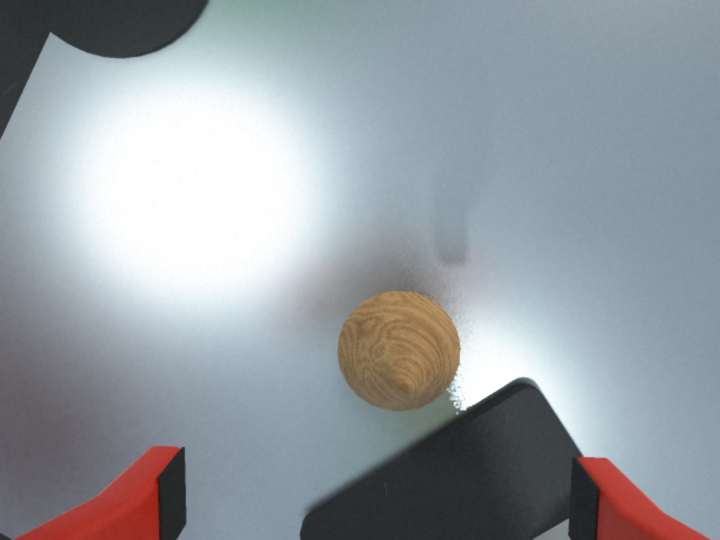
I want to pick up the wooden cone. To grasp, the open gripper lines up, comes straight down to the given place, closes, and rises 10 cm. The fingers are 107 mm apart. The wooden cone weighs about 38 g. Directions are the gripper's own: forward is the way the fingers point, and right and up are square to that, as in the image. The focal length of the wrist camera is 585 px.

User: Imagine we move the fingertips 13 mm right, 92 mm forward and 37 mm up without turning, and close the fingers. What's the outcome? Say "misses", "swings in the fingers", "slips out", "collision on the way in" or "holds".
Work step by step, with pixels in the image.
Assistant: Open fingertips: (284, 302) and (535, 307)
Their height above the table: 38 mm
Way in: clear.
Between the pads: nothing. They close 6 mm to the side of it.
Answer: misses

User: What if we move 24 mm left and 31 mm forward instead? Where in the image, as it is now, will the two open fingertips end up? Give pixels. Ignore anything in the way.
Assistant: (145, 439) and (465, 447)

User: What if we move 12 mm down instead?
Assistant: (186, 527) and (567, 538)
